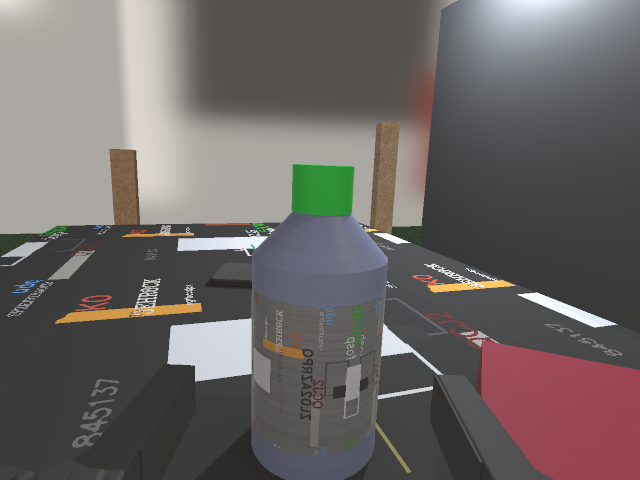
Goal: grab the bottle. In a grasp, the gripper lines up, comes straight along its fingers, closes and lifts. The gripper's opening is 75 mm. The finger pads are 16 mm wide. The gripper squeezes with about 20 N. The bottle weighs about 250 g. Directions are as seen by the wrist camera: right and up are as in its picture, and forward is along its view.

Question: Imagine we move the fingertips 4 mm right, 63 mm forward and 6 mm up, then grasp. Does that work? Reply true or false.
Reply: true

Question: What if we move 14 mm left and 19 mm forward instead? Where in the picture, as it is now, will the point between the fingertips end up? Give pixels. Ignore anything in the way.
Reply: (274, 373)

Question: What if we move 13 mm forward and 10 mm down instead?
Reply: (314, 406)

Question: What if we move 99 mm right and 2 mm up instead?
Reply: (625, 387)
